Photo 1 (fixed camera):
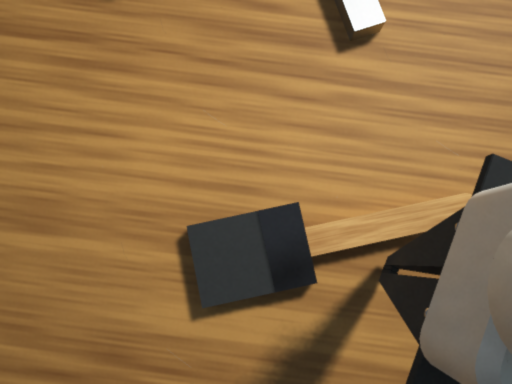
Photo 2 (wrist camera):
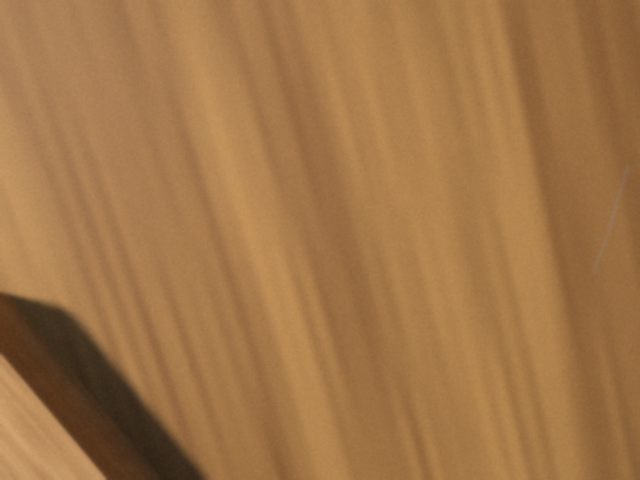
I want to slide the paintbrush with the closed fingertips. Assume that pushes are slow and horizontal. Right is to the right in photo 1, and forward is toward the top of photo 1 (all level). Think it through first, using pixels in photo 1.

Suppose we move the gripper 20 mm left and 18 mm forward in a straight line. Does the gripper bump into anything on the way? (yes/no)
Path of the gripper's tip: (386, 270) to (352, 240)
Height above the table: 6 mm to 6 mm
After 11 mm, a finger hits the paintbrush at (375, 242).
Answer: yes
